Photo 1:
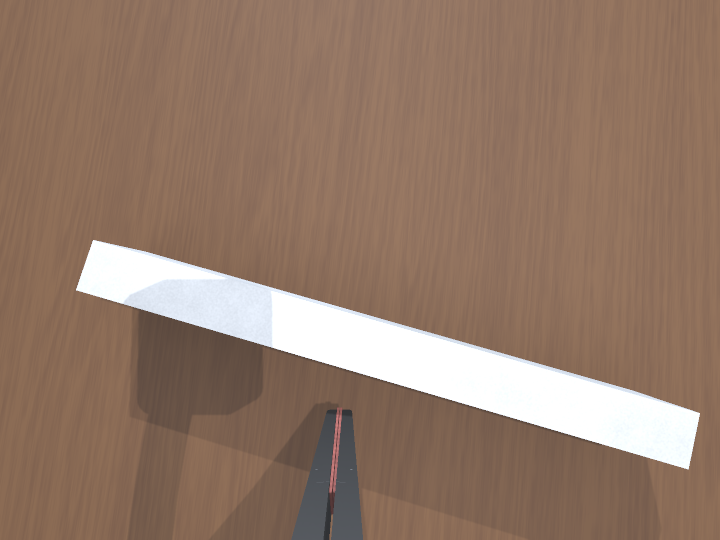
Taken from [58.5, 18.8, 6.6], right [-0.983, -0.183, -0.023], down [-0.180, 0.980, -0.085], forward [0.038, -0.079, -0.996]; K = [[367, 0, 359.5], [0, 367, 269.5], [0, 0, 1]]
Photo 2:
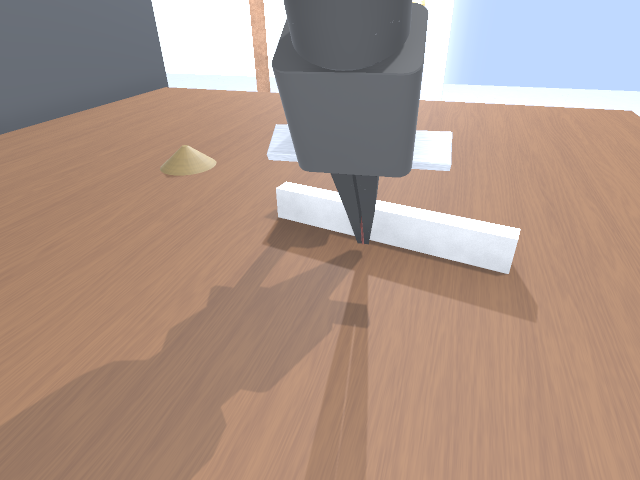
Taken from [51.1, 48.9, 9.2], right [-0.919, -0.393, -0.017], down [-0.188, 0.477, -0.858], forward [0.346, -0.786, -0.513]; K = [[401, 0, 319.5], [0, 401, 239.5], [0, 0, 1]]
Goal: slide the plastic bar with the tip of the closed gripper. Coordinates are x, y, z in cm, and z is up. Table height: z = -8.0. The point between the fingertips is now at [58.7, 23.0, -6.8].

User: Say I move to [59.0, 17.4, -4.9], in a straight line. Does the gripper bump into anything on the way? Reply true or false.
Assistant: true
